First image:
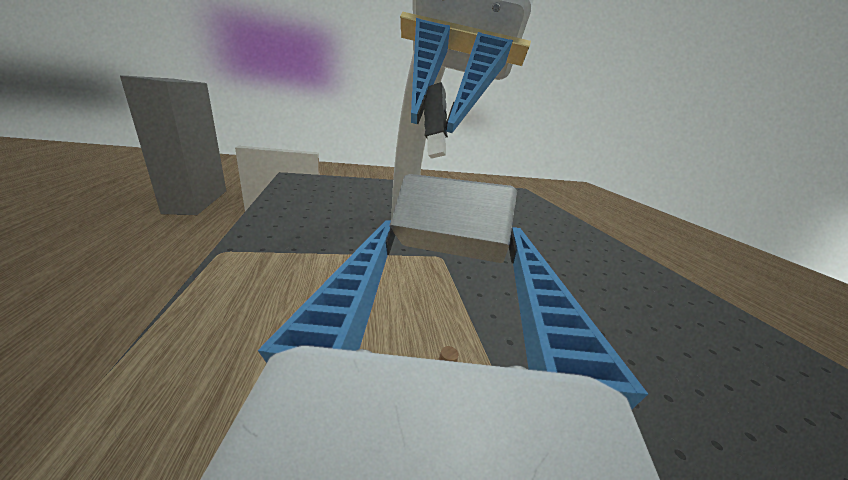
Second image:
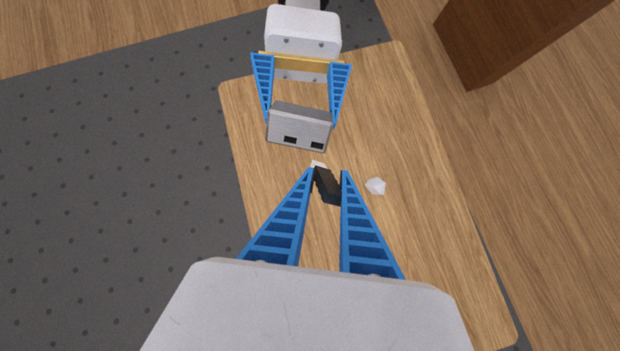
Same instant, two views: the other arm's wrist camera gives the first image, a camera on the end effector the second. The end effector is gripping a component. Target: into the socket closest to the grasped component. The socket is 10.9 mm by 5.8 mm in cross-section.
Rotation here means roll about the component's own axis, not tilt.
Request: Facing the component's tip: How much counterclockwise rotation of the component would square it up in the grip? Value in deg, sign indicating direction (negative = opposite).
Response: -21.9

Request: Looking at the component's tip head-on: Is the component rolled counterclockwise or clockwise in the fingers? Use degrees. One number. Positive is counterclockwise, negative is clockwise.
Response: 21.9

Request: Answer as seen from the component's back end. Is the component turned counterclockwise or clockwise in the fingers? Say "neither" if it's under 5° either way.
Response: clockwise
